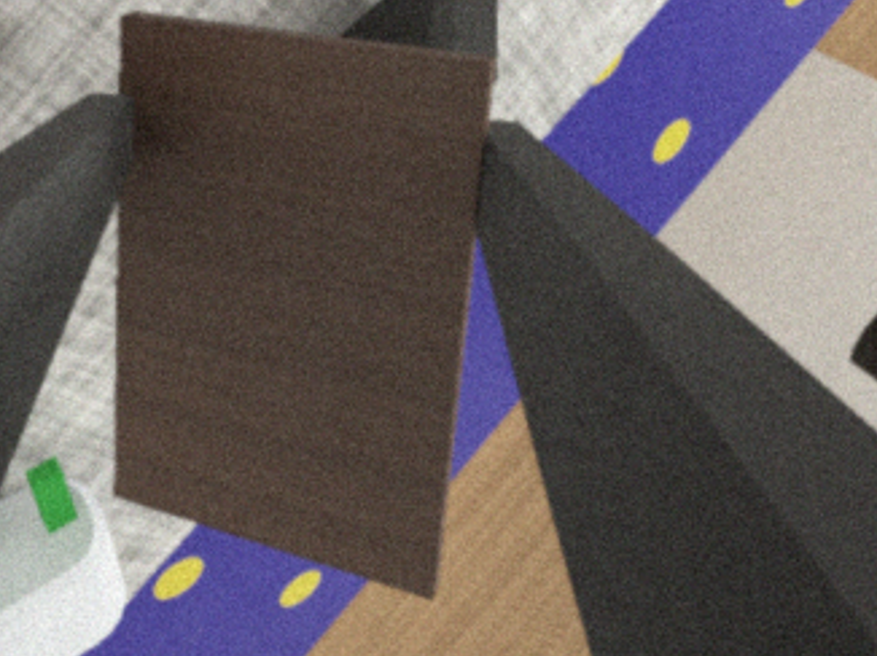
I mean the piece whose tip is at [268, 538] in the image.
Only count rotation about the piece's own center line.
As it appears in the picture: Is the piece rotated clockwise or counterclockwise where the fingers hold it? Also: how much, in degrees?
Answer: 18 degrees clockwise

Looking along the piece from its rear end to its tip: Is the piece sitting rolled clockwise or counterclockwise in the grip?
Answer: clockwise

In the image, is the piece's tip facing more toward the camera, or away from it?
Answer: away

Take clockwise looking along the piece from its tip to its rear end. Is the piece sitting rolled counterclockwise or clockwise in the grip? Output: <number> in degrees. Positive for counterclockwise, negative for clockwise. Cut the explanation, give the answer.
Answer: +18

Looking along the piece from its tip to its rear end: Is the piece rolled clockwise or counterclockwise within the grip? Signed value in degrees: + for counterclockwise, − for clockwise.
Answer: +18
